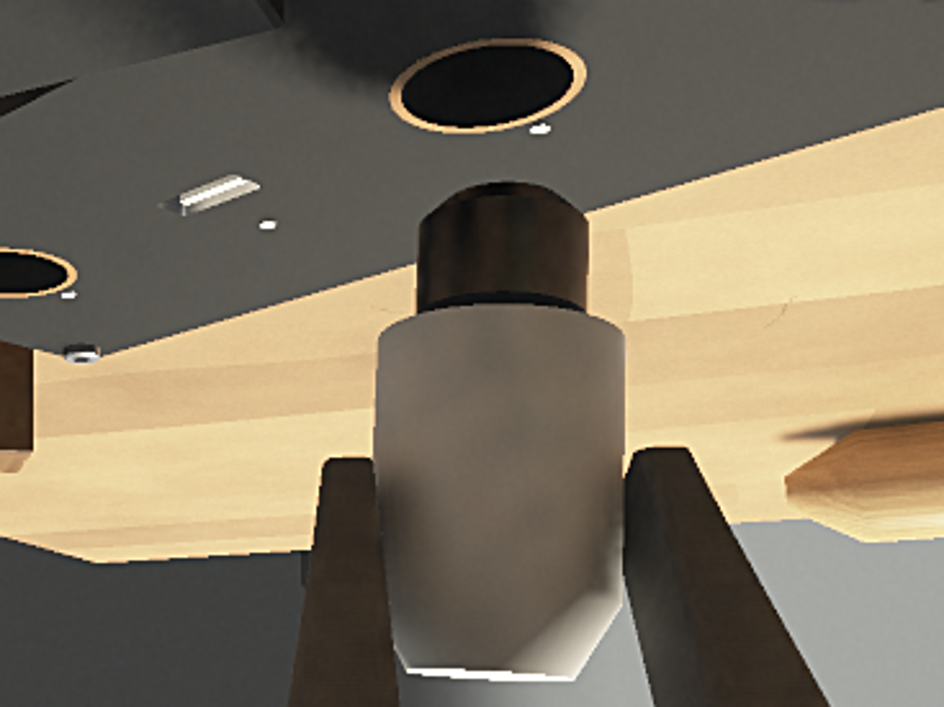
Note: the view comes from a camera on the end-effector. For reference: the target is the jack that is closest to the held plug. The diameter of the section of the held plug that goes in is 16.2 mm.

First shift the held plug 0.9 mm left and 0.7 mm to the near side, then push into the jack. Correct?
No. Swing the held plug's back end 5° right, pivoting on its tip. Then make that move, and guide it straight in.
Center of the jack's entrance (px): x=486, y=88
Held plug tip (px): x=503, y=206
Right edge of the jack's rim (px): x=574, y=76
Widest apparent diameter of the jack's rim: 174 px
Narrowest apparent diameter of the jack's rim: 80 px
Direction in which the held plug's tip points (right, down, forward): [0.06, -0.99, 0.15]
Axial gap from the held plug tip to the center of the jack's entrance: 12.1 mm
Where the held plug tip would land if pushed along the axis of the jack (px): x=496, y=90
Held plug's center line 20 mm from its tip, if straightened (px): x=515, y=404
